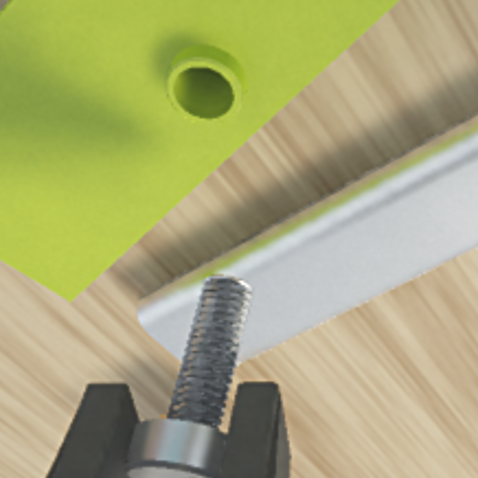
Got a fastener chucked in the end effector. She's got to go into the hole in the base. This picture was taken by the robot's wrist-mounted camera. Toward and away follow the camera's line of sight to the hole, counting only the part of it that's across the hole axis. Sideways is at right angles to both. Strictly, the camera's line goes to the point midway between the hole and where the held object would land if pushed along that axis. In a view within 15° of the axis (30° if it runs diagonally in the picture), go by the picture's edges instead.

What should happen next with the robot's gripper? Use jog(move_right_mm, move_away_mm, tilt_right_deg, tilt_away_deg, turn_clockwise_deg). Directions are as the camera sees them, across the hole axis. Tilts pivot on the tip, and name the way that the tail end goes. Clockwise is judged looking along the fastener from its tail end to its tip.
jog(-11.4, -19.2, 0, -21, 0)

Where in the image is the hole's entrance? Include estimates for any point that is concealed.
[203, 93]

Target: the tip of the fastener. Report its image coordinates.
[229, 286]

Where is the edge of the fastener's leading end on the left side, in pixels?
[204, 279]

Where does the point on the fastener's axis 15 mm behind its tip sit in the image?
[206, 375]

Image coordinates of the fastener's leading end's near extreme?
[233, 275]

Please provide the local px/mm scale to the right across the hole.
6.8

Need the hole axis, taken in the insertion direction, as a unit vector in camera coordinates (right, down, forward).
[-0.01, -0.67, 0.74]

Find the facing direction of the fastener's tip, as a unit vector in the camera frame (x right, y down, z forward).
[0.12, -0.88, 0.47]

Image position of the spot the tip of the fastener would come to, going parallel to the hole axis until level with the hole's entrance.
[247, 208]
